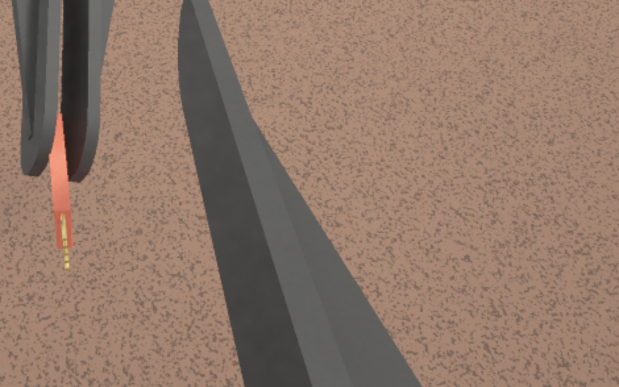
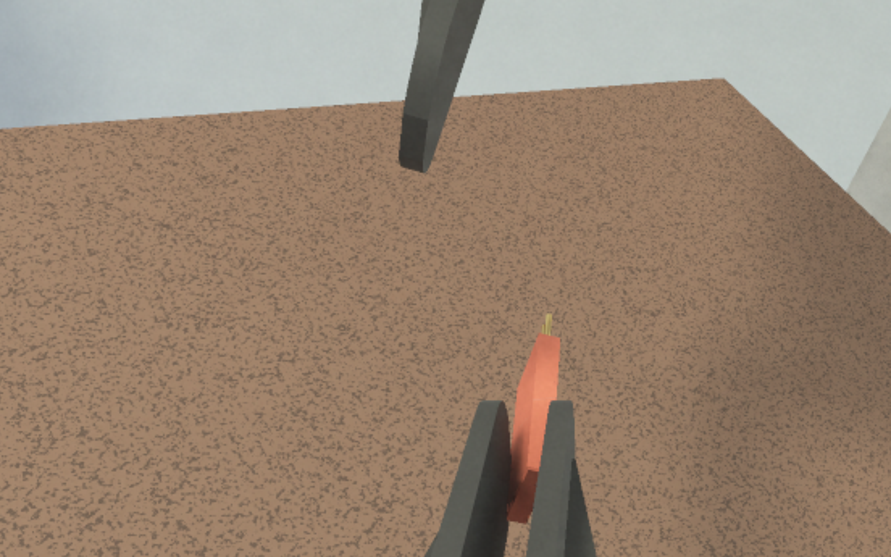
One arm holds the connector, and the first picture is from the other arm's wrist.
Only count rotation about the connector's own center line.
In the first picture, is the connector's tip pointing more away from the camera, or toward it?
toward

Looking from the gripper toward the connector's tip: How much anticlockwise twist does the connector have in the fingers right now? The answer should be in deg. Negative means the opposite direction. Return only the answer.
-19

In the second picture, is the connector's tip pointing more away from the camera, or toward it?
away

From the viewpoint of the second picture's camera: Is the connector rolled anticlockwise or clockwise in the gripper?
clockwise

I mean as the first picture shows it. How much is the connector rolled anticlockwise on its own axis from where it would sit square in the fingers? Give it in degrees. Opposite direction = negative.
19

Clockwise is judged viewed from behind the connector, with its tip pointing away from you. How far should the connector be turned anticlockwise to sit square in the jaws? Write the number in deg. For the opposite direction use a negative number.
19
